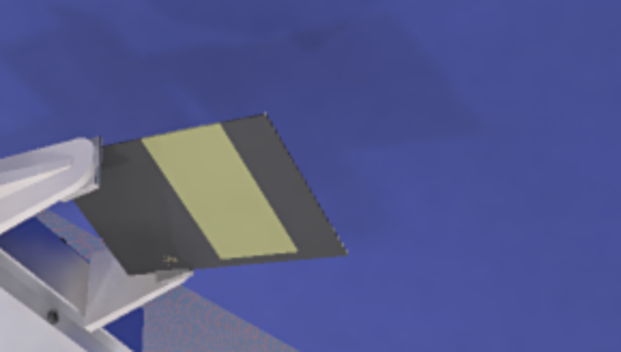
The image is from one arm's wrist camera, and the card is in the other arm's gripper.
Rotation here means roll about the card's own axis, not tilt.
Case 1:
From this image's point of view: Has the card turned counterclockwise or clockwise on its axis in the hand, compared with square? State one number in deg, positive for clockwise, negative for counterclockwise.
15
